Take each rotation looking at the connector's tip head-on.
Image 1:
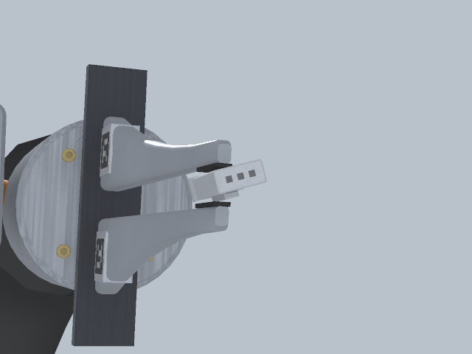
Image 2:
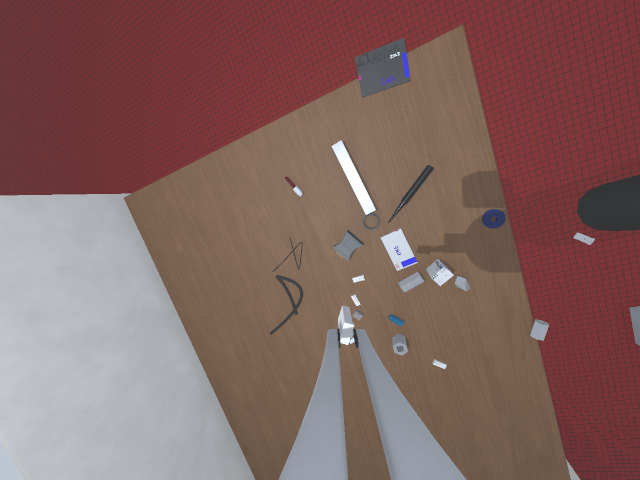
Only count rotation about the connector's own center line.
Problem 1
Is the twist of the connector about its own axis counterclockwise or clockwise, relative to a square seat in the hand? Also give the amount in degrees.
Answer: Counterclockwise, 17°
